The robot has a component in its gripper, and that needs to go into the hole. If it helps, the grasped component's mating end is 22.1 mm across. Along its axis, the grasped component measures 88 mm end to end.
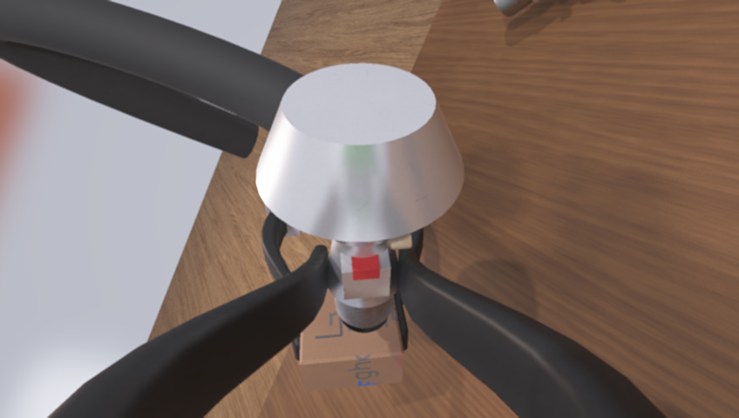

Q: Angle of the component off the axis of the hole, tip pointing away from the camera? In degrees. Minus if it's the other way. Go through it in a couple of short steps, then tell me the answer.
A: Tip at (364, 303)
50 mm back along its center line: (361, 211)
If it were straight, that would be at (361, 202)
The difference has a component of 8.8 px closer to the camera
At about 2.16 px/mm, that's 8.8 / 2.16 = 4.1 mm
Its tail end leans asin(4.1 / 50) = 5° that way, so its tip points farther from the camera
Answer: +5
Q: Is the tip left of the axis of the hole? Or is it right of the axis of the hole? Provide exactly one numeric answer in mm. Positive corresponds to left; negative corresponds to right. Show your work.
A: Tip at (364, 303), hole at (364, 311)
Gap along the axis ≈ 29.5 mm
Pushed straight in, it lands at (365, 344)
Its miss has a component of 0.0 px right
Scale that way ≈ 2.25 px/mm
Offset = 0.0 / 2.25 = 0.0 mm
Answer: 0.0
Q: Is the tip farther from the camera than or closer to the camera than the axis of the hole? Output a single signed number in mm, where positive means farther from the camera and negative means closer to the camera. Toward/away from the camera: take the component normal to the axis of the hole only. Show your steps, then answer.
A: Tip at (364, 303), hole at (364, 311)
Gap along the axis ≈ 29.5 mm
Pushed straight in, it lands at (365, 344)
Its miss has a component of 33.4 px closer to the camera
Scale that way ≈ 1.96 px/mm
Offset = 33.4 / 1.96 = 17.0 mm
Answer: -17.0
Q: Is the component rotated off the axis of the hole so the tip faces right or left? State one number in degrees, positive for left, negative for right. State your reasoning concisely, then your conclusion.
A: Tip at (364, 303)
50 mm back along its center line: (361, 211)
If it were straight, that would be at (361, 202)
The difference has a component of 0.0 px right
At about 3.34 px/mm, that's 0.0 / 3.34 = 0.0 mm
Its tail end leans asin(0.0 / 50) = 0° that way
Answer: 0
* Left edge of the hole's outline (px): (340, 312)
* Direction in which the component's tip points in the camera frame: [0.01, 0.70, 0.71]
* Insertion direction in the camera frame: [0.01, 0.76, 0.65]
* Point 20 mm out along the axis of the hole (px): (363, 283)
